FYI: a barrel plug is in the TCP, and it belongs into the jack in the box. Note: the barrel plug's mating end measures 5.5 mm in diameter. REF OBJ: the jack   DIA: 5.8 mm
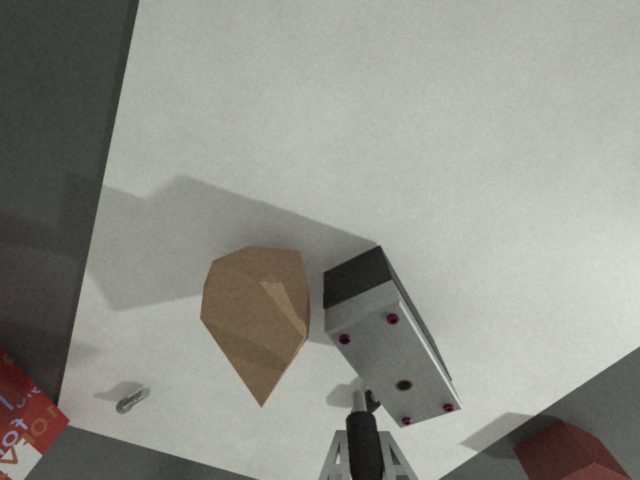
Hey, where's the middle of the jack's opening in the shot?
(403, 385)
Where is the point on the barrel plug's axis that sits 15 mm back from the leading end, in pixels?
(361, 431)
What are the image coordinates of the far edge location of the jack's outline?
(404, 389)
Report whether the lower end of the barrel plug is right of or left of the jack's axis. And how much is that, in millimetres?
19 mm left
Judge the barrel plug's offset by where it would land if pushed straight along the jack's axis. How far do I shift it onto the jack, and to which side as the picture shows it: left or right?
19 mm to the right
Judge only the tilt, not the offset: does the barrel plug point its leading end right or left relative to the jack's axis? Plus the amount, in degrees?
0°
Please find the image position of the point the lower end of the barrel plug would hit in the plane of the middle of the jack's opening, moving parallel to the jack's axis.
(356, 386)
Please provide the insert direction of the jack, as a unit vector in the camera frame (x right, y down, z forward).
[0.02, -0.45, 0.89]
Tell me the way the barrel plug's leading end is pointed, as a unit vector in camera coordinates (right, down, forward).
[0.02, -0.43, 0.90]
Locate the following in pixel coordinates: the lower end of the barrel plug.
(357, 393)
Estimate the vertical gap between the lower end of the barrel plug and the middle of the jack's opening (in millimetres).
3
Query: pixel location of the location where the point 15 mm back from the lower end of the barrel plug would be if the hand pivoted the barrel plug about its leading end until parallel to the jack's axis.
(361, 432)
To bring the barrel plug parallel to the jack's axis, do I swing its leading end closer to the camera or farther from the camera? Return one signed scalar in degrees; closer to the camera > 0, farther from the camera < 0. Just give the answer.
+1
